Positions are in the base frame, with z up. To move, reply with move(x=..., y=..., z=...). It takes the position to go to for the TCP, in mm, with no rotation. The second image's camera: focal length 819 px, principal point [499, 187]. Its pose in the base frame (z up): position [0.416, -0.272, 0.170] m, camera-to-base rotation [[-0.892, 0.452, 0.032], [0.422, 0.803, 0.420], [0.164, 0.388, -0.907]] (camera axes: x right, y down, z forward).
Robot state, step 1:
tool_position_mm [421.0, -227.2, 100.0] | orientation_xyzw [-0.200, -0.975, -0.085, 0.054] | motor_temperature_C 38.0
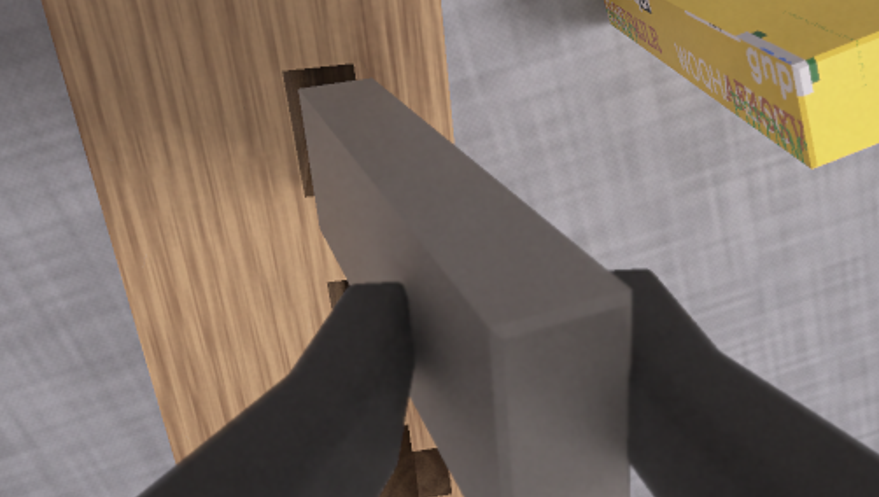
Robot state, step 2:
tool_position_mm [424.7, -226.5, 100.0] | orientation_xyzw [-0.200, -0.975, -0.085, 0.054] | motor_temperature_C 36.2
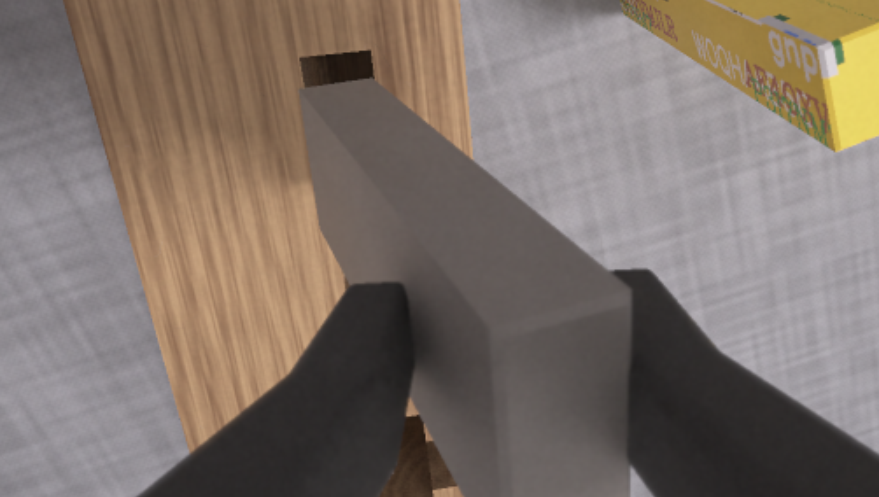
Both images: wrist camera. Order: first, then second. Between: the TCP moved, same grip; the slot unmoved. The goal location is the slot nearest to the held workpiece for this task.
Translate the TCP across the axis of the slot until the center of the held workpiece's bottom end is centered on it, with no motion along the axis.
move(x=424.7, y=-226.5, z=100.0)
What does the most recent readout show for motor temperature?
36.2 C
